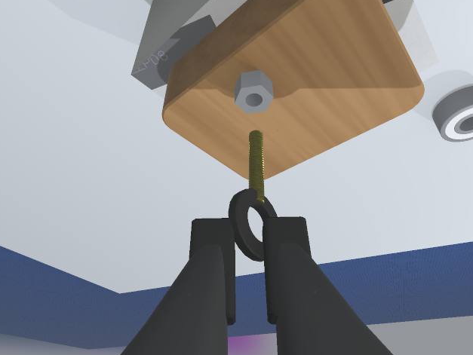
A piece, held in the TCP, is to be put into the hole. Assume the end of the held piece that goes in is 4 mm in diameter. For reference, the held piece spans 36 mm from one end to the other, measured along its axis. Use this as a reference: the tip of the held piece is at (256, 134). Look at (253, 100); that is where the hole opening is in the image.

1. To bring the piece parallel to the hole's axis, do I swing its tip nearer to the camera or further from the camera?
further
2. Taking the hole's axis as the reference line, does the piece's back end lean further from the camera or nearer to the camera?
further
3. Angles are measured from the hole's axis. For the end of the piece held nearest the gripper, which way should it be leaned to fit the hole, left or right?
right
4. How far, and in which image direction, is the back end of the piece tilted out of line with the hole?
2° to the left
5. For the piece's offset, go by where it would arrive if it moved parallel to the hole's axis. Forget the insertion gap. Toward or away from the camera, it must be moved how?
Toward the camera
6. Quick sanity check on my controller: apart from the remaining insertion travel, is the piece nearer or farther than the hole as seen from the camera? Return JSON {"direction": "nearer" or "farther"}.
{"direction": "farther"}
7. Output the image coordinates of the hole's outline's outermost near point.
(253, 93)
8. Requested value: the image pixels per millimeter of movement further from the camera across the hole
2.6
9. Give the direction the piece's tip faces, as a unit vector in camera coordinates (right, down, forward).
[0.02, -0.83, 0.55]
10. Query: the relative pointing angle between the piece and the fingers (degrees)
3°
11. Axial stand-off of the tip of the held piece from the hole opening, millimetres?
11 mm
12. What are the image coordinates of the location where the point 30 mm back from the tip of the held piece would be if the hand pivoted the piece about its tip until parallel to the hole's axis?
(260, 231)
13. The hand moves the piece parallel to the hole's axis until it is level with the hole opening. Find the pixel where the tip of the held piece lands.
(254, 107)
